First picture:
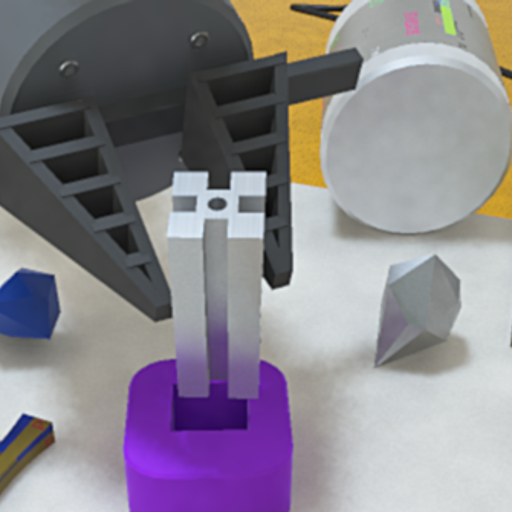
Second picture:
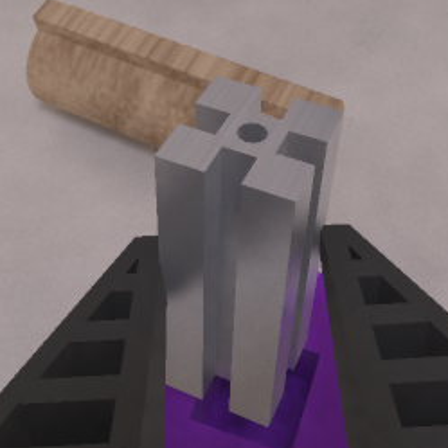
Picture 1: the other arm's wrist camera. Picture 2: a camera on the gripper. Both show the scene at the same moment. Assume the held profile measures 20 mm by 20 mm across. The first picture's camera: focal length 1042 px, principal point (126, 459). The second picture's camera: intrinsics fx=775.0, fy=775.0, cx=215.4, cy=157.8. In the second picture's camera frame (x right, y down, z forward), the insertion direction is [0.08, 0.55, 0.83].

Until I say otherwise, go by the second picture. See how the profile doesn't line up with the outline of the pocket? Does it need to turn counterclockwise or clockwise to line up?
counterclockwise
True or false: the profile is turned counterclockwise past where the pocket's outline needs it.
False
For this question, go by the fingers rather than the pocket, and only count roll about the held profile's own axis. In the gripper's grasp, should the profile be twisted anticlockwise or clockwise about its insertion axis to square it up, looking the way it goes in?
Anticlockwise
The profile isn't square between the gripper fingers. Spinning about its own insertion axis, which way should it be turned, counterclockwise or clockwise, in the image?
counterclockwise
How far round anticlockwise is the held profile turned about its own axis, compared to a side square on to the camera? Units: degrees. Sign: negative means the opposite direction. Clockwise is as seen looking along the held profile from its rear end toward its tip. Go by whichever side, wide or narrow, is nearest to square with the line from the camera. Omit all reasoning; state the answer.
-20
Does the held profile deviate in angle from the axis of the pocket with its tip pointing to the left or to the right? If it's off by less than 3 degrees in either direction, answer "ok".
left
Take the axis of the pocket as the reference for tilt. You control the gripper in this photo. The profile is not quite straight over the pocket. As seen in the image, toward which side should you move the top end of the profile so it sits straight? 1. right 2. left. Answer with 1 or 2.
2
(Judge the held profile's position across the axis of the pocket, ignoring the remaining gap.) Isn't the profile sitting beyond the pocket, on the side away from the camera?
Yes
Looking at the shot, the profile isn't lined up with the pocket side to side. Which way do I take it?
Right
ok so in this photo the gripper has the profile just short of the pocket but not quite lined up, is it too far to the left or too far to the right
too far to the left
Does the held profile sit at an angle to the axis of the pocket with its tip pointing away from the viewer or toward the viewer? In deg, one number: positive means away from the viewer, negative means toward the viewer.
-14
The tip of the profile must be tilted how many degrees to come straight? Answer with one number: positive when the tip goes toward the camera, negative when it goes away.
-14°
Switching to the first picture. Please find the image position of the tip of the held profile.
(220, 366)
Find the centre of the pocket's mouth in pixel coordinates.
(210, 406)
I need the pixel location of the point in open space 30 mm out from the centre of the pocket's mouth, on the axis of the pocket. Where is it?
(207, 309)
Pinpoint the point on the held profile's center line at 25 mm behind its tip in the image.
(219, 300)
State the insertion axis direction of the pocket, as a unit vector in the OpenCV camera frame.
[0.07, 0.76, 0.65]
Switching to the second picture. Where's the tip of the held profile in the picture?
(238, 361)
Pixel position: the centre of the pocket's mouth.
(255, 385)
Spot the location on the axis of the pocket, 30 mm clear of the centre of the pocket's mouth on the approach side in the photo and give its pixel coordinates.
(248, 331)
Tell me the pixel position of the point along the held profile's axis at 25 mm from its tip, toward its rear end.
(243, 274)
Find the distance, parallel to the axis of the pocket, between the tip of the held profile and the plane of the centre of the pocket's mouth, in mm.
12.7 mm
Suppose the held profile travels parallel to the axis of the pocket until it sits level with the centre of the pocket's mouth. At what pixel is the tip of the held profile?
(241, 381)
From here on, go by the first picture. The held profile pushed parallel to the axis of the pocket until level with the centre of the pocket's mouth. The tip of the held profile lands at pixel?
(220, 405)
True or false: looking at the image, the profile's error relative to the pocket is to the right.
True
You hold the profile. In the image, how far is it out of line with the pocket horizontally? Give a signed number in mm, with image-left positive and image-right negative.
-2.9 mm
